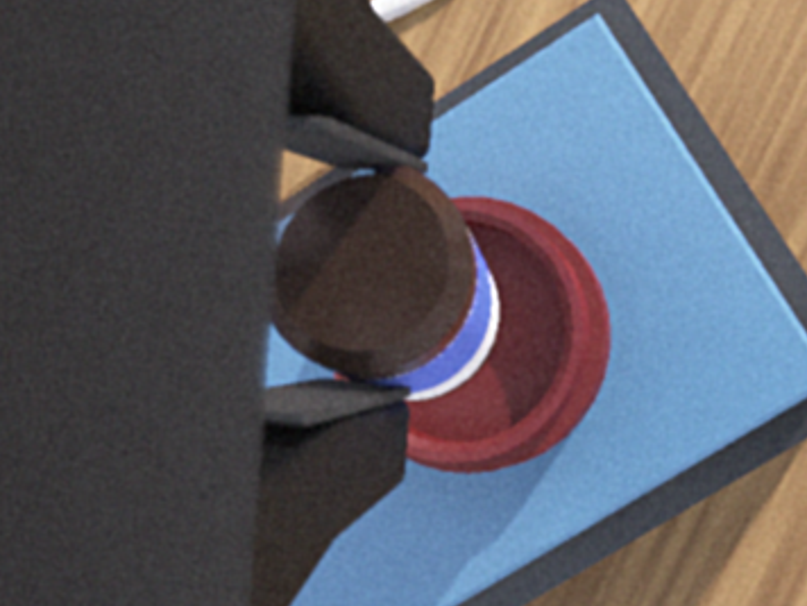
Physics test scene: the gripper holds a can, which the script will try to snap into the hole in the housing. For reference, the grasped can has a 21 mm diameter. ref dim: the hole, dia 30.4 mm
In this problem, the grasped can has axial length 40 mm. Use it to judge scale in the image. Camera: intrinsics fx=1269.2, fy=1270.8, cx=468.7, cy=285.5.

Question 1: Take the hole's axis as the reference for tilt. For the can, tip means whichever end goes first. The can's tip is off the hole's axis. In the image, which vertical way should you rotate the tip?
Up
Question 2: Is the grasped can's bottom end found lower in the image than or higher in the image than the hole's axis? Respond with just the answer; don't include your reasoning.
Higher
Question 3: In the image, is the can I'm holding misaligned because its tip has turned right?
No
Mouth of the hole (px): (451, 330)
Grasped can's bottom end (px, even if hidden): (417, 318)
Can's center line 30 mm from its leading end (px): (376, 277)
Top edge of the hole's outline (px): (452, 218)
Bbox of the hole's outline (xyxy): [344, 218, 563, 443]
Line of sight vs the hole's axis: 13°
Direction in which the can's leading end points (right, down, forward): [0.10, 0.16, 0.98]
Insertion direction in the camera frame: [0.21, 0.09, 0.97]
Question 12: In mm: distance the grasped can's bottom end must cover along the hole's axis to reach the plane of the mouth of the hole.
Can't tell exactly from nearly end-on: roughly 2 to 21 mm. A side view would settle it.
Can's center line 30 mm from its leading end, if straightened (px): (343, 300)
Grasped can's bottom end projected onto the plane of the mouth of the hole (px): (440, 324)
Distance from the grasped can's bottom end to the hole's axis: 1.7 mm
